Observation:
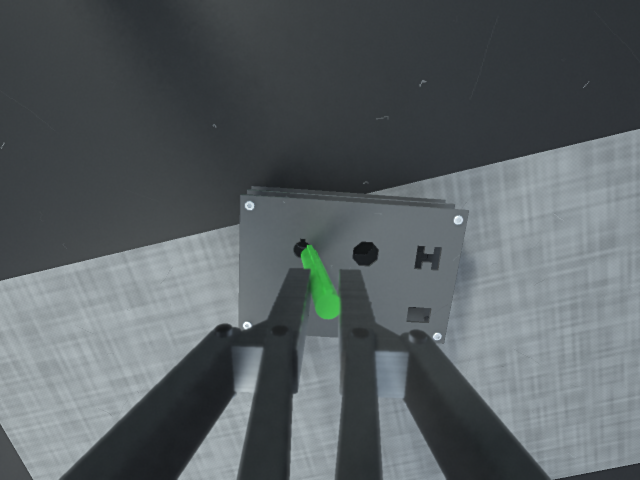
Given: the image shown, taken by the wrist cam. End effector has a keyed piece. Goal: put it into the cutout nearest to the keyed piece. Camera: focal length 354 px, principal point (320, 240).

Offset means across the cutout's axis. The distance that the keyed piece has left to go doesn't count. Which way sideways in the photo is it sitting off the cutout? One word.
right

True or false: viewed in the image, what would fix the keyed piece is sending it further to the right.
False

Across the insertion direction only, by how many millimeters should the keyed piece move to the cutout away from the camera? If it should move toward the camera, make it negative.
-2.2 mm

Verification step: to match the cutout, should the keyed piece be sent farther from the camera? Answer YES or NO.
NO

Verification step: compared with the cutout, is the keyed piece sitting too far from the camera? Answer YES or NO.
YES

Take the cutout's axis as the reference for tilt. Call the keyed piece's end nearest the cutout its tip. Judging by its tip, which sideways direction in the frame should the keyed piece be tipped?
Right

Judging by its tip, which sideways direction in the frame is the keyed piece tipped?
Left

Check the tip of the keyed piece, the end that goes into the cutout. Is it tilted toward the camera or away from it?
Away from it

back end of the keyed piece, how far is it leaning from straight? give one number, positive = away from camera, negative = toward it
-5°

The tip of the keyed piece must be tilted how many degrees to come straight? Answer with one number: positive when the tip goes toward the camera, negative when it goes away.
+5°
